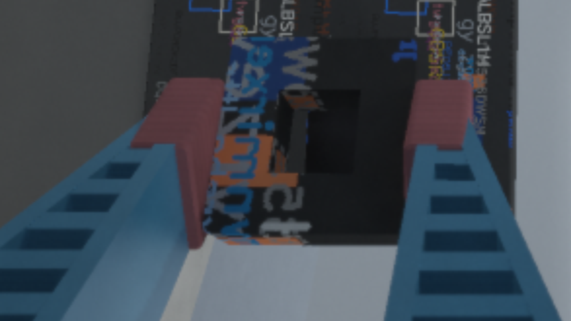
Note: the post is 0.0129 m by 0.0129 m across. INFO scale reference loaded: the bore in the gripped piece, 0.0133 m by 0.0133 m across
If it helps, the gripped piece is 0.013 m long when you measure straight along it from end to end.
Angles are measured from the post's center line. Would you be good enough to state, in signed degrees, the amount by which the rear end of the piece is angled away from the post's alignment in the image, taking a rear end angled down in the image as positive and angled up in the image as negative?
-18°
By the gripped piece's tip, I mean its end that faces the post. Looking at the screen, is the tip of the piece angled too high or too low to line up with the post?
Too low
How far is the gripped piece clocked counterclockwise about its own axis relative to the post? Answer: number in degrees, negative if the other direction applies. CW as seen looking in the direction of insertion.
1
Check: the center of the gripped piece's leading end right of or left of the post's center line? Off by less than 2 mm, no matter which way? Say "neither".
neither
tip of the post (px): (340, 146)
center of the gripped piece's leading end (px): (327, 148)
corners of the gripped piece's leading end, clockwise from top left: (250, 60), (422, 61), (412, 246), (222, 245)
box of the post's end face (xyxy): [303, 111, 376, 183]
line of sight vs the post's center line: 12°
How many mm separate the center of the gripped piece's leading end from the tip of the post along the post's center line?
Hard to tell from nearly end-on: about 5 to 25 mm. A side view would settle it.
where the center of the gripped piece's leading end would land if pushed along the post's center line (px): (343, 140)
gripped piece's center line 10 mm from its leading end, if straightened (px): (315, 155)
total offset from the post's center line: 1.2 mm
